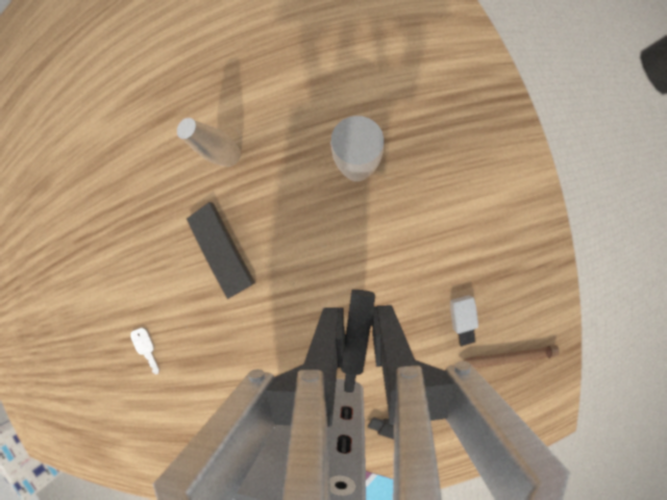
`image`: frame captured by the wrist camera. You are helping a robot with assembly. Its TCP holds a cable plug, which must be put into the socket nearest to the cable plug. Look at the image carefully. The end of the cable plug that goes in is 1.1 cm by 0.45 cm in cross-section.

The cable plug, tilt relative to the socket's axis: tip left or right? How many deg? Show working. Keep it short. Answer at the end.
Tip at [348, 387]
30 mm back along its center line: [358, 324]
If it were straight, that would be at [357, 324]
The difference has a component of 0.7 px right
At about 2.41 px/mm, that's 0.7 / 2.41 = 0.3 mm
Its tail end leans asin(0.3 / 30) = 1° that way, so its tip points left
So: left, 1 degree
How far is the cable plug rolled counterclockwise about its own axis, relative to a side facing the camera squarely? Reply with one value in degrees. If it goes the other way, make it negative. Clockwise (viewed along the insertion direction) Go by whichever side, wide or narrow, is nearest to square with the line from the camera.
+4
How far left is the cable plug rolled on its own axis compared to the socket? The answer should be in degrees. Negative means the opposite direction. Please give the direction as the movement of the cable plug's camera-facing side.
-1
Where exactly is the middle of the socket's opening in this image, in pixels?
[346, 412]
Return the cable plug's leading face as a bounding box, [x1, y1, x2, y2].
[343, 381, 353, 393]
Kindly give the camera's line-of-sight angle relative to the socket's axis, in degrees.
56 degrees
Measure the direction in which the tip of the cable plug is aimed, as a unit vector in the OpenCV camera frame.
[-0.12, 0.99, 0.04]
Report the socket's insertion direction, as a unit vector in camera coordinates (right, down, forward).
[-0.11, 0.99, 0.06]
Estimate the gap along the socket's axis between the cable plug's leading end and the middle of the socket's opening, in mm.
13.6 mm
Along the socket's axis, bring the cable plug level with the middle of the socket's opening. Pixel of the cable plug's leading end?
[344, 411]
